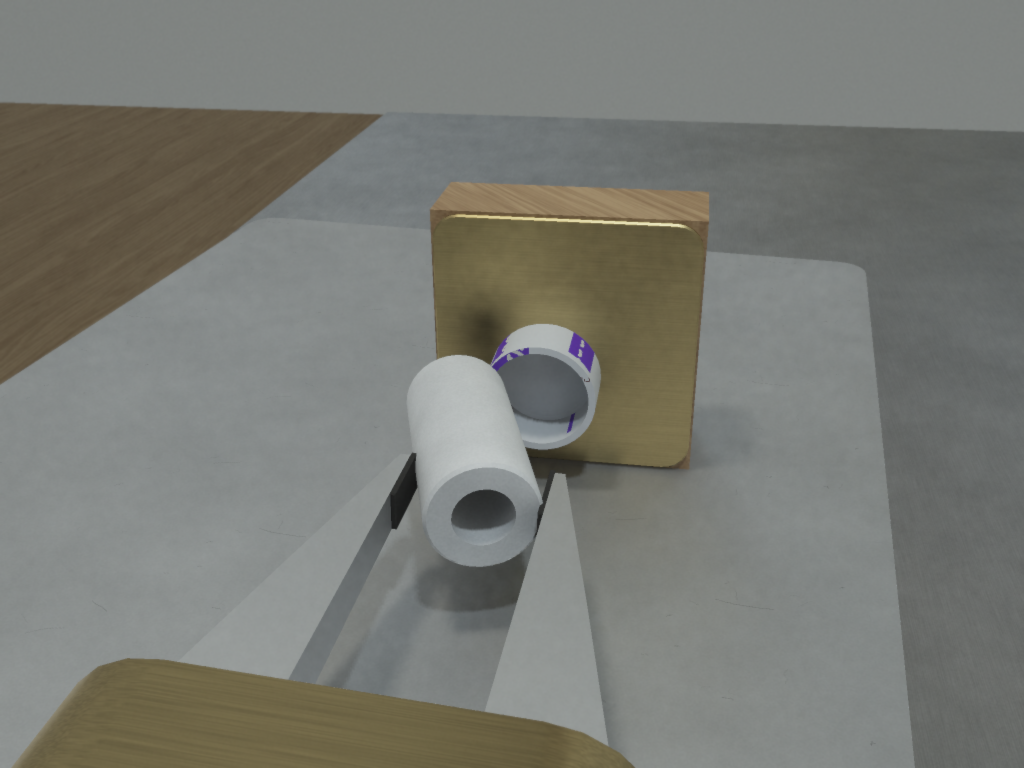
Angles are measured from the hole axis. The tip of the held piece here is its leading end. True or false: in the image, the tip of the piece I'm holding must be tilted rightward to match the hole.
True
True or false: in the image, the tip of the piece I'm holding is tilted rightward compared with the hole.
False
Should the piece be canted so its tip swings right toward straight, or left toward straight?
Right
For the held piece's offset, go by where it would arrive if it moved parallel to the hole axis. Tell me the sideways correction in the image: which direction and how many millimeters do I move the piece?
Right, 26 mm
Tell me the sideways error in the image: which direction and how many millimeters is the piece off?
Left, 26 mm
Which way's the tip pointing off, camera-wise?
Away from the camera.
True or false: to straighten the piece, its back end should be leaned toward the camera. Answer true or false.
false
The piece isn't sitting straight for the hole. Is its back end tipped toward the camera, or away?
Toward
